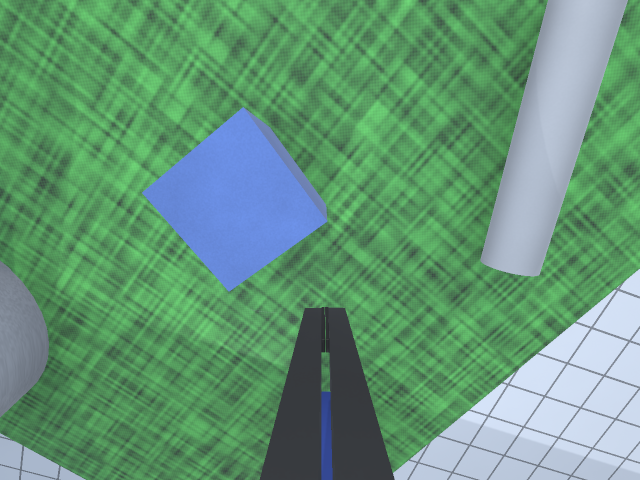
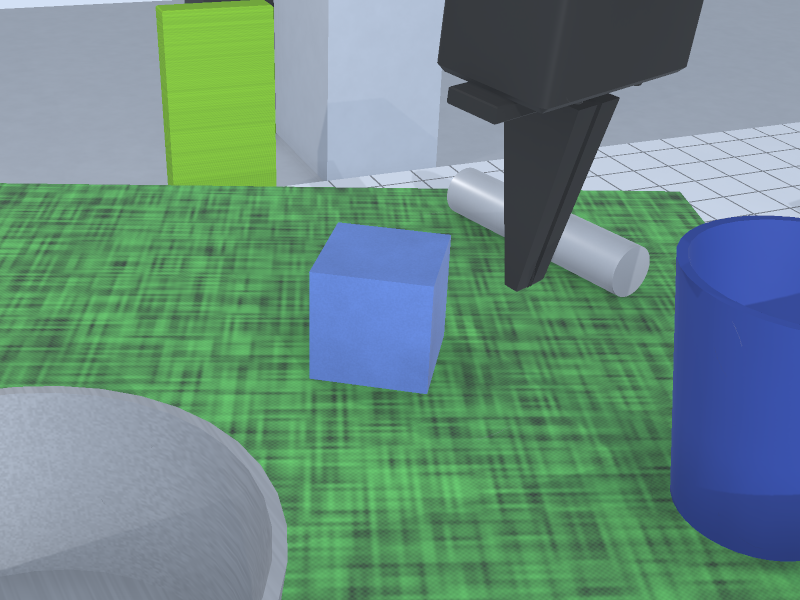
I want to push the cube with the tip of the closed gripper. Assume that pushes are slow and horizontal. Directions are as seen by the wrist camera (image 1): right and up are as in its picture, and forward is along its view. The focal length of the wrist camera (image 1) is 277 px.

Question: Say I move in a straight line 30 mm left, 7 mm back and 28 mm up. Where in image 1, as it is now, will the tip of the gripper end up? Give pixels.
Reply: [250, 246]

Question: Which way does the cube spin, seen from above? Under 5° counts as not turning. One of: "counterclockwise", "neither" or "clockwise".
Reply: clockwise

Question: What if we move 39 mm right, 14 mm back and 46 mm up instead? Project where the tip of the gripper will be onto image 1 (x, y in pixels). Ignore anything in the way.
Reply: [430, 199]

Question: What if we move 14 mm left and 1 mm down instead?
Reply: [292, 315]

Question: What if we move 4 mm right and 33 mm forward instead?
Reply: [331, 296]

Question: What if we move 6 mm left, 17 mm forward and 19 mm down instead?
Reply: [312, 341]

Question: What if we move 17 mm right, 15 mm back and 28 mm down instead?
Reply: [370, 400]
